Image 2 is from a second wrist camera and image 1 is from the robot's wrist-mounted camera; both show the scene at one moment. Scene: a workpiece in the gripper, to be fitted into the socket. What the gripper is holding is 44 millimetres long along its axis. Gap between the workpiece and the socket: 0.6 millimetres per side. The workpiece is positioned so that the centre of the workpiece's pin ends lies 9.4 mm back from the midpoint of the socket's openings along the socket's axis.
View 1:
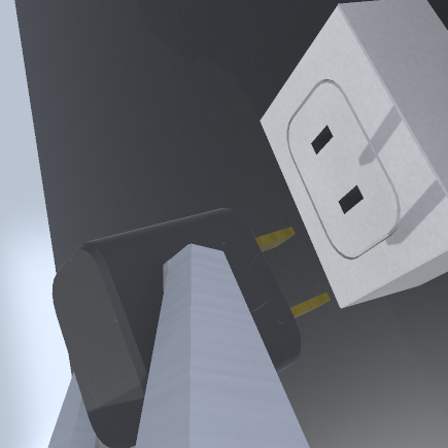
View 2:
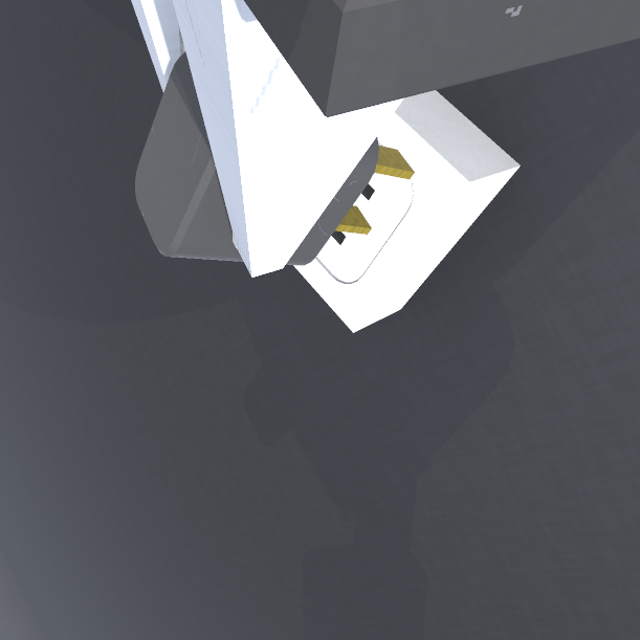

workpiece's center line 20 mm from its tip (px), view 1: (222, 298)
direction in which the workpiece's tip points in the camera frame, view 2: [0.84, -0.07, 0.54]
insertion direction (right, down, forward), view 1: [0.94, -0.12, 0.32]
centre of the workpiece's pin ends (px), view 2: (383, 193)
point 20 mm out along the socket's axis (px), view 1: (241, 187)
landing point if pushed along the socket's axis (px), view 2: (412, 185)
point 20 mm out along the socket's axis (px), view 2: (282, 227)
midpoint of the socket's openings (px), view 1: (335, 169)
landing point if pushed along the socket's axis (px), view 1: (343, 257)
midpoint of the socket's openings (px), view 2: (346, 207)
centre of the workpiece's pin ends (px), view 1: (301, 268)
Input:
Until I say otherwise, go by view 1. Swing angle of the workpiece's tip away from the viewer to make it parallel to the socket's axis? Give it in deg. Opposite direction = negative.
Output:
-18
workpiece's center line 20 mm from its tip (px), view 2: (300, 179)
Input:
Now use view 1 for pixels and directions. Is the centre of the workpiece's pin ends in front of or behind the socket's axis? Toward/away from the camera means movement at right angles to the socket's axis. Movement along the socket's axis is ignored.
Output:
behind
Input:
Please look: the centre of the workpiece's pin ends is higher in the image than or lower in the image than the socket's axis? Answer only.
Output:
lower
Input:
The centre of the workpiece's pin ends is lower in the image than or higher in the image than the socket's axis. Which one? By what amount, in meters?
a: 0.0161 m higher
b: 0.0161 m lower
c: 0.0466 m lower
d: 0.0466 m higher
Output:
b
